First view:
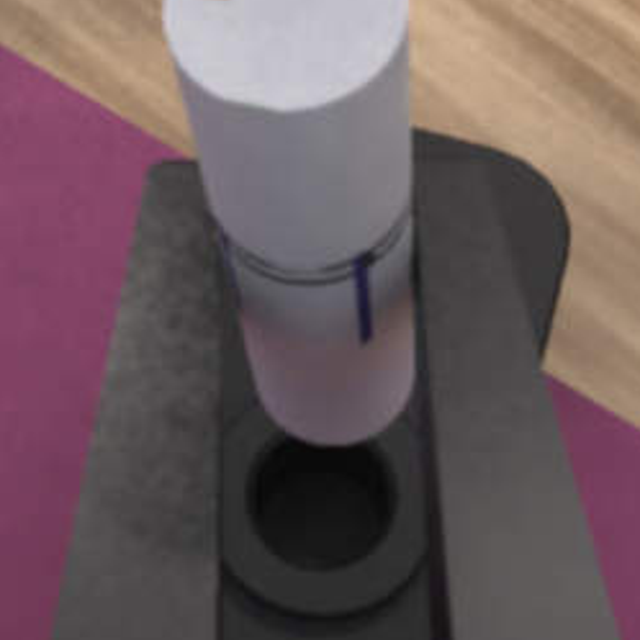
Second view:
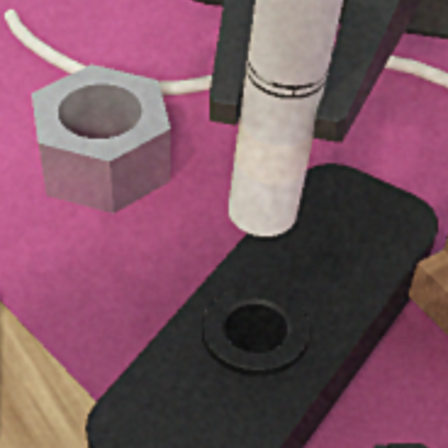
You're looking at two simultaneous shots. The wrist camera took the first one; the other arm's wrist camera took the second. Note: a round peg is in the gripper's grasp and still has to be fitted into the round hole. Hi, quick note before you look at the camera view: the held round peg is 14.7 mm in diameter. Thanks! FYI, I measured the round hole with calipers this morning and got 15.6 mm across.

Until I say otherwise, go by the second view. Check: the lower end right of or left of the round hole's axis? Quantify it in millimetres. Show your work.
Lower end at [262, 210], round hole at [256, 325]
Gap along the axis ≈ 38.4 mm
Pushed straight in, it lands at [251, 325]
Its miss has a component of 4.5 px left
Scale that way ≈ 4.05 px/mm
Offset = 4.5 / 4.05 = 1.1 mm
Answer: Left, 1.1 mm
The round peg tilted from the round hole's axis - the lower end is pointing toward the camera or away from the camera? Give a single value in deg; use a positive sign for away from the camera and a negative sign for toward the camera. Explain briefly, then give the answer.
Lower end at [262, 210]
30 mm back along its center line: [282, 94]
If it were straight, that would be at [273, 92]
The difference has a component of 1.5 px toward the camera
At about 3.42 px/mm, that's 1.5 / 3.42 = 0.4 mm
Its rear end leans asin(0.4 / 30) = 1° that way, so its lower end points away from the camera
Answer: 1
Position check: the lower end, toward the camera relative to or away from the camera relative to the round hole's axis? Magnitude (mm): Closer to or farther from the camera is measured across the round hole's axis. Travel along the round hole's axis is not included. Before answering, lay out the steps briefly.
The second view: lower end at [262, 210], round hole at [256, 325]
The first view: lower end at [334, 367], round hole at [321, 493]
Let g be the gap along the axis, d the offset away from the second view's camera, and s the offset to the right in the second view
s ≈ -1.1 mm
In the second view it looks 24.4 mm out along the axis: 0.64 g + 0.77 d = 24.4
In the first view it looks 11.2 mm out along the axis: 0.28 g - 0.94 d - 0.19 s = 11.2
Solving: g = 38.4 mm, d = -0.2 mm
Answer: Toward, 0.2 mm
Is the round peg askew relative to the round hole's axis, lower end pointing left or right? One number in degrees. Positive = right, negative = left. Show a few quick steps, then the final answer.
Lower end at [262, 210]
30 mm back along its center line: [282, 94]
If it were straight, that would be at [273, 92]
The difference has a component of 9.3 px right
At about 5.33 px/mm, that's 9.3 / 5.33 = 1.7 mm
Its rear end leans asin(1.7 / 30) = 3° that way, so its lower end points left
Answer: -3
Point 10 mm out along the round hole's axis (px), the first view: [321, 466]
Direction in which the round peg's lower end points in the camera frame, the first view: [0.08, 0.53, 0.84]
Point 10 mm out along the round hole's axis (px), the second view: [258, 298]
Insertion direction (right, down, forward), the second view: [-0.01, 0.55, 0.84]
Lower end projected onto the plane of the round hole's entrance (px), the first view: [330, 489]
